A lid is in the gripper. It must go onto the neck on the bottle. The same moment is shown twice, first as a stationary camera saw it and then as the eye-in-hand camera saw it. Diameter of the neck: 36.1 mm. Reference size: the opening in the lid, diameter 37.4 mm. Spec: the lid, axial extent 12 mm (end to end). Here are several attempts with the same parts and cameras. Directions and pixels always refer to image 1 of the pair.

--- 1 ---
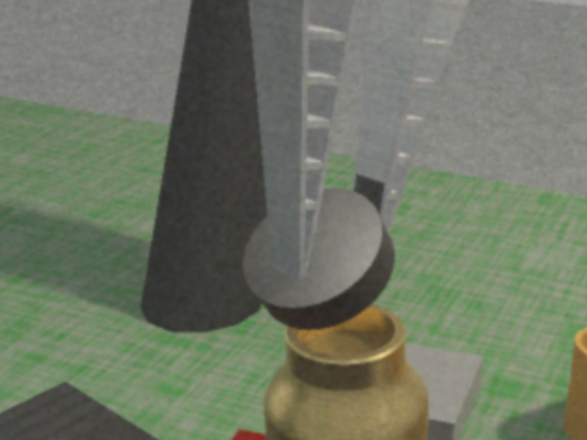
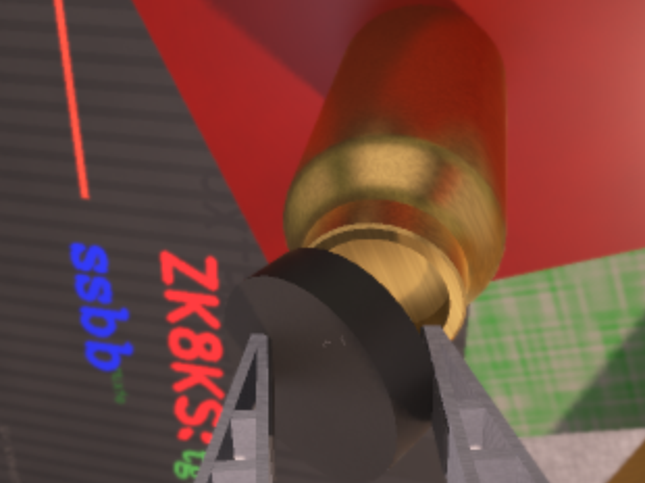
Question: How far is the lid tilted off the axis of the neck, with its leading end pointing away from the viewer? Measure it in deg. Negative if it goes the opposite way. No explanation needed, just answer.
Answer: +24
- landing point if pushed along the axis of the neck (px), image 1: [328, 329]
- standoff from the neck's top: 19.8 mm

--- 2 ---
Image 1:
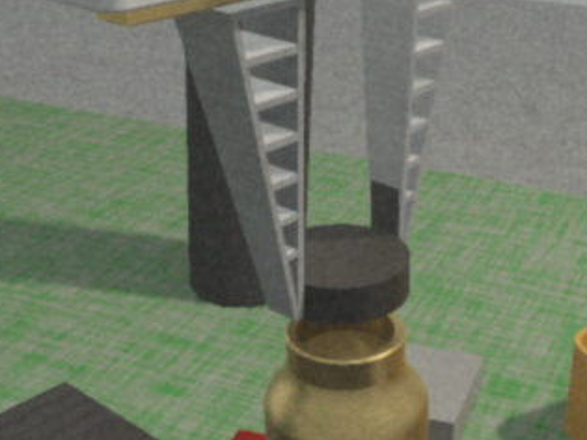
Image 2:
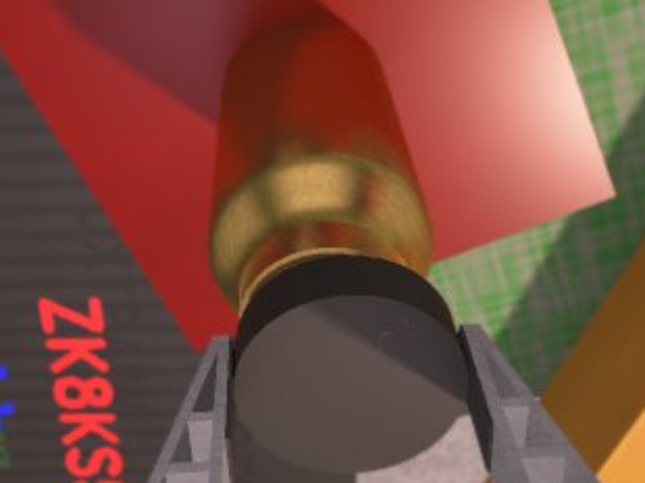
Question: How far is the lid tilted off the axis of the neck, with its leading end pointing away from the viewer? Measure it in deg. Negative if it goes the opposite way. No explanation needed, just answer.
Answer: 0
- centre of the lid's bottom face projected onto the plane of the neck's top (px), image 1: [340, 321]
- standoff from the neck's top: 10.9 mm

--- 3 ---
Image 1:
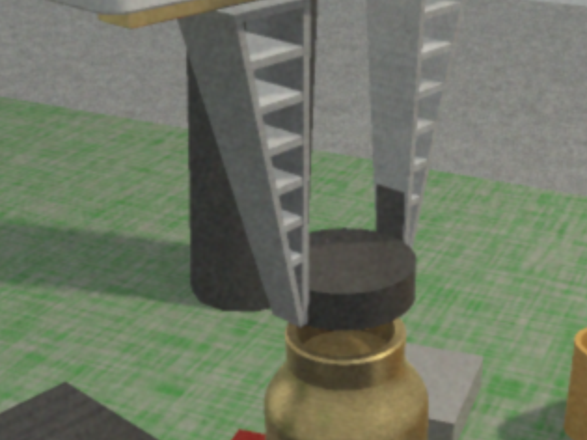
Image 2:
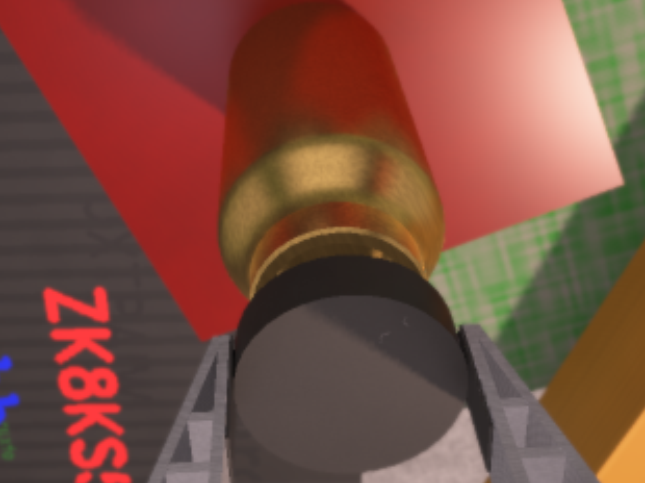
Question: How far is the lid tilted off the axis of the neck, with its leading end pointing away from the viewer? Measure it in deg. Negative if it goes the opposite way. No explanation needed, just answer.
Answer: 0
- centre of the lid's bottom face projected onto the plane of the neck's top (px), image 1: [345, 329]
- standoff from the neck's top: 11.6 mm
